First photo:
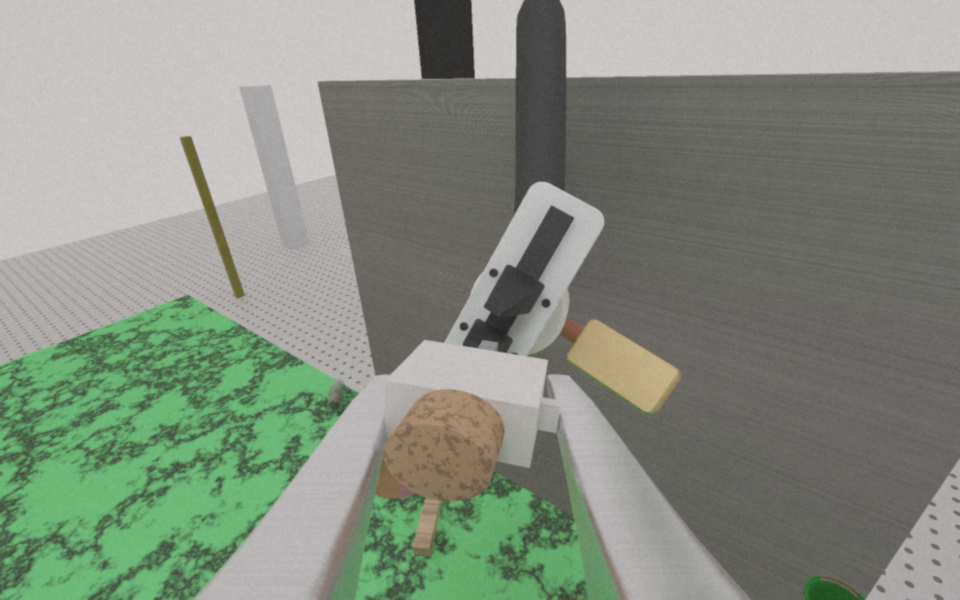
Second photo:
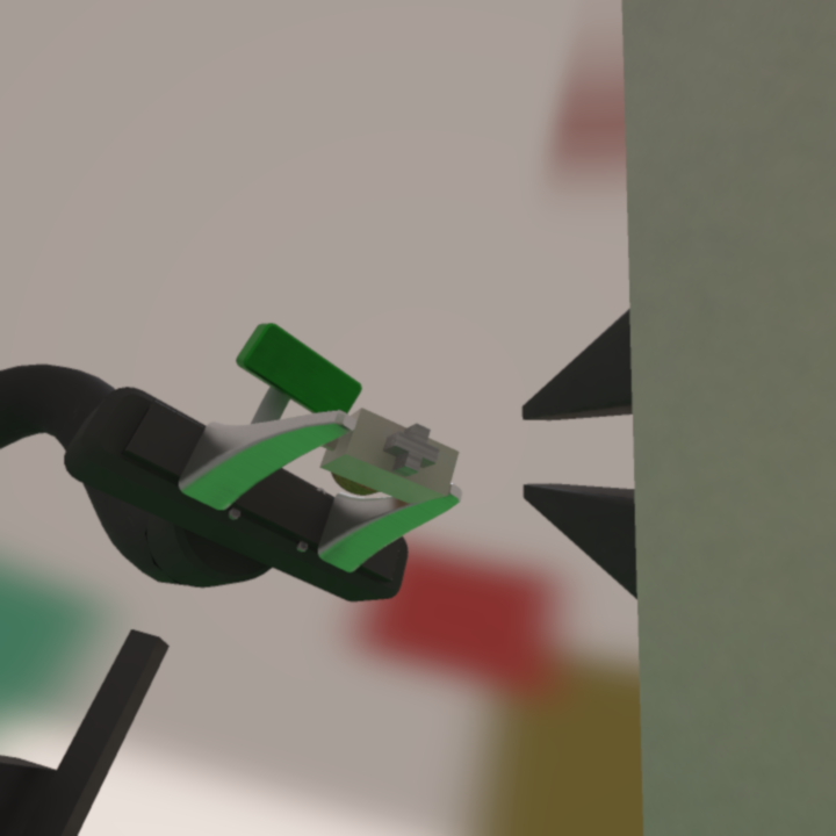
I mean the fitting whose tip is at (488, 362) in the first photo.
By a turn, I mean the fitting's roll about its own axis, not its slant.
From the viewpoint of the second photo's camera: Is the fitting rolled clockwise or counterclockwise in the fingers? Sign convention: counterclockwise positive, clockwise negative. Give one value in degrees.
5

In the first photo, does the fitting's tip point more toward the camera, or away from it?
away

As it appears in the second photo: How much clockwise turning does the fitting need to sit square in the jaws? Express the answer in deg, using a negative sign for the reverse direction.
5

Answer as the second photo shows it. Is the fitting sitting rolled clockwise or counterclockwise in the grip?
counterclockwise
